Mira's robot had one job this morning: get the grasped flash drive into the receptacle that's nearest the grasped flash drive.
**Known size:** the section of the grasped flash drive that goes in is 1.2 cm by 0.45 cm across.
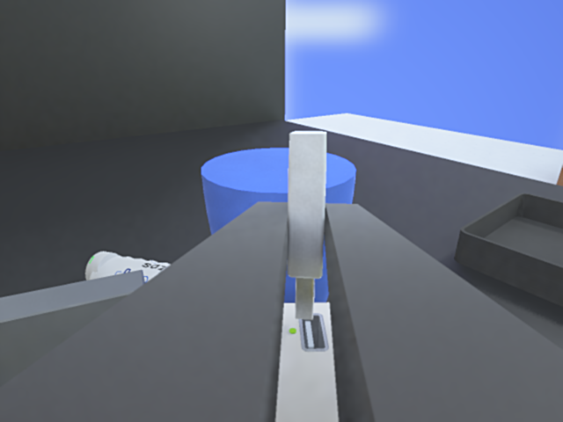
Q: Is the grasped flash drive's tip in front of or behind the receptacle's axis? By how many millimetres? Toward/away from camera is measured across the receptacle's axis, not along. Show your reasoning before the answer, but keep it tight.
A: Leading end at (305, 307), receptacle at (312, 331)
Gap along the axis ≈ 6.1 mm
Pushed straight in, it lands at (304, 325)
Its miss has a component of 4.7 px away from the viewer
Scale that way ≈ 2.57 px/mm
Offset = 4.7 / 2.57 = 1.8 mm
Answer: behind, 1.8 mm

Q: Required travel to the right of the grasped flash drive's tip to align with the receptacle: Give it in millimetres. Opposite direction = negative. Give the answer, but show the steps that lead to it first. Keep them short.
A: Leading end at (305, 307), receptacle at (312, 331)
Gap along the axis ≈ 6.1 mm
Pushed straight in, it lands at (304, 325)
Its miss has a component of 8.5 px to the left
Scale that way ≈ 3.69 px/mm
Offset = 8.5 / 3.69 = 2.3 mm
Answer: 2.3

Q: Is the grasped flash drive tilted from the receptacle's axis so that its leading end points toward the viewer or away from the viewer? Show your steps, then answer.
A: If it were straight, the grasped flash drive would be seen about 51° from end-on
It's seen about 60° from end-on
Its rear end leans 60 - 51 = 9° away from the viewer, so its leading end points toward the viewer
Answer: toward

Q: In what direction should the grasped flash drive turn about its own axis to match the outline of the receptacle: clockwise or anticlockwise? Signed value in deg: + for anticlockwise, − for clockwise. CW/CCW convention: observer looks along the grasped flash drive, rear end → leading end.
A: 8

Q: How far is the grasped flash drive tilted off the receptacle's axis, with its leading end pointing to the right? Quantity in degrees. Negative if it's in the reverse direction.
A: 1
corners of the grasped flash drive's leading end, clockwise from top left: (298, 296), (314, 297), (312, 320), (294, 319)
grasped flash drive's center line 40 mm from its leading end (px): (308, 157)
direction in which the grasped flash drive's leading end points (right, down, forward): [0.00, 0.97, 0.25]
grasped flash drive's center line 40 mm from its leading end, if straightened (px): (310, 162)
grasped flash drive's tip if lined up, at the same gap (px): (313, 312)
